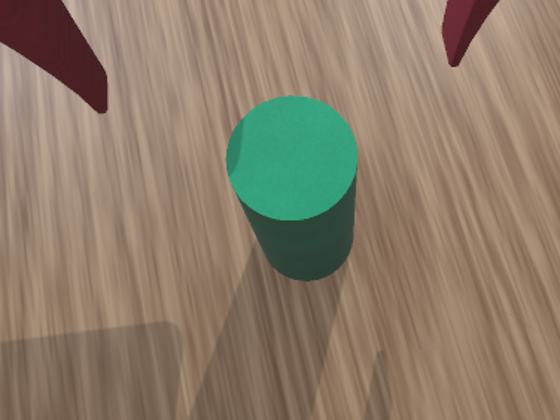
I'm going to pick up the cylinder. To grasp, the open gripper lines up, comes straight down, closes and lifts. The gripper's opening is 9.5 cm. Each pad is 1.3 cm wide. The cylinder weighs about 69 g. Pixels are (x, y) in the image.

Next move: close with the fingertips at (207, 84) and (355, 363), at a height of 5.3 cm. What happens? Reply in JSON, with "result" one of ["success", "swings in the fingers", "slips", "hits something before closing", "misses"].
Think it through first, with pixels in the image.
Way in: clear.
The fingers overlap it by 3.3 cm from their tips.
Width at the pads: 3.3 cm
Once gripped, the pads press on it about 10° from head-on.
Weight: about 69 g
Center of mass: (300, 201), 0.9 cm horizontally from the middle of where it's gripped
The pads can hold that.
Answer: {"result": "success"}
